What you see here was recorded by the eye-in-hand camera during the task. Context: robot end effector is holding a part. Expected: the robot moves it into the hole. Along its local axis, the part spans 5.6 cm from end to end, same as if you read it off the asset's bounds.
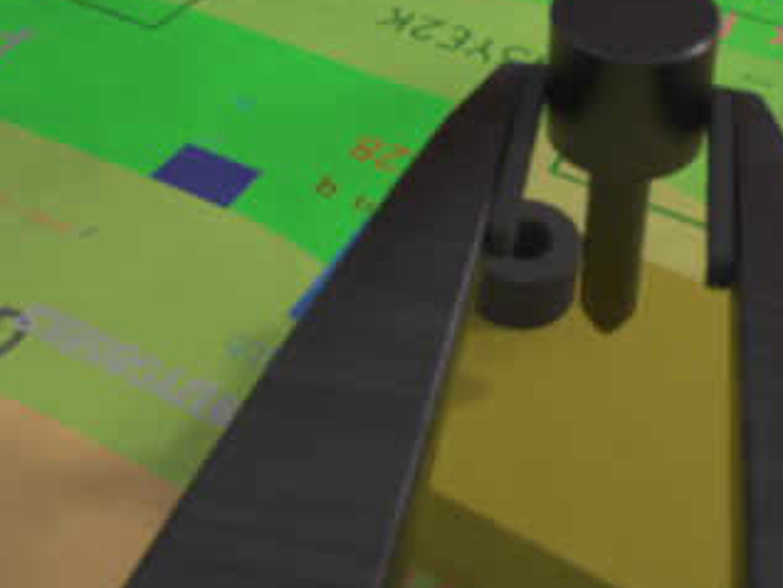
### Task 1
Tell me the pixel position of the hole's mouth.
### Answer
(525, 237)
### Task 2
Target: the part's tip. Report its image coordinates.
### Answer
(605, 324)
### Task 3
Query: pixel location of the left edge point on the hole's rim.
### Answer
(498, 233)
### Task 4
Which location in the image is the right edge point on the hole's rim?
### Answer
(551, 241)
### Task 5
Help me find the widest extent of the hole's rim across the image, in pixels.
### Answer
53 px
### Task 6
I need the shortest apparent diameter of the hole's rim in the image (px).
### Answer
39 px
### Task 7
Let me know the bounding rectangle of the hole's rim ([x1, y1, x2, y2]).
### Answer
[498, 218, 551, 257]
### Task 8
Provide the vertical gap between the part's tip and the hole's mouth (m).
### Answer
0.0038 m
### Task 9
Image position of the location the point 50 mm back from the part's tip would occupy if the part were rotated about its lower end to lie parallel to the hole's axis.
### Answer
(659, 46)
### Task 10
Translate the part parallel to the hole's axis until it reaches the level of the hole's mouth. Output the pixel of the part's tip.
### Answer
(602, 340)
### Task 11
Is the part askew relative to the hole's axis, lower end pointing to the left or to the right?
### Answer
Right
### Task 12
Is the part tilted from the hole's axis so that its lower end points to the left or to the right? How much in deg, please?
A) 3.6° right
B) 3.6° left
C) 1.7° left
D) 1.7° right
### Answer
A
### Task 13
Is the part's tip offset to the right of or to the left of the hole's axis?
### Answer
Right
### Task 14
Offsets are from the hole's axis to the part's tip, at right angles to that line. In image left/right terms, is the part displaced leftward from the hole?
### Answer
No
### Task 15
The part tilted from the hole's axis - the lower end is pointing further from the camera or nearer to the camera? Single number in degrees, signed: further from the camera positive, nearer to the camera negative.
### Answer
1.0
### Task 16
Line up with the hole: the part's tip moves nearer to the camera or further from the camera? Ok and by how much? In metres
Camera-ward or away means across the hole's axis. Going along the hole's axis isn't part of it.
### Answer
Further, 0.0179 m
